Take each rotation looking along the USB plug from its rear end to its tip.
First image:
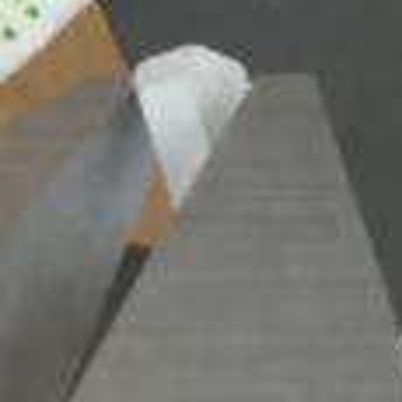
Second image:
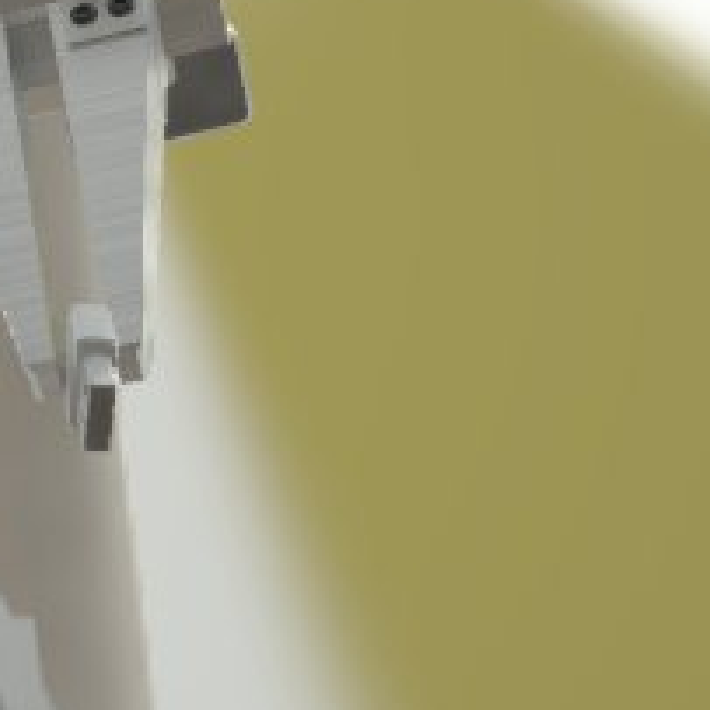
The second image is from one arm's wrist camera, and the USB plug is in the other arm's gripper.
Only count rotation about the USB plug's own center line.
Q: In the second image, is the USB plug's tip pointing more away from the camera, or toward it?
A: Toward
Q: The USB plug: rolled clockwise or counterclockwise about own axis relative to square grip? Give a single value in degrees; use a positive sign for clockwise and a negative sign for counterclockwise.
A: -18
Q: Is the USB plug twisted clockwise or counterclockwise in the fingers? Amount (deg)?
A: 18° counterclockwise
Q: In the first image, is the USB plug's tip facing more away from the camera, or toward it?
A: Away
